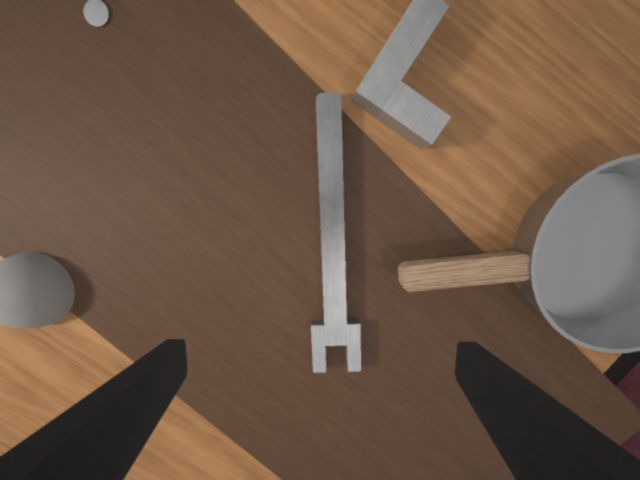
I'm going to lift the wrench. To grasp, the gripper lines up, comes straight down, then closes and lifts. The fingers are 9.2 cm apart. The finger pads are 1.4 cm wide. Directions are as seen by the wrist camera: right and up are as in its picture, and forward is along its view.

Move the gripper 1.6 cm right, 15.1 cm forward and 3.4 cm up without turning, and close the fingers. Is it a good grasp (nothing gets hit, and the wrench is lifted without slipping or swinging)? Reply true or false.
false
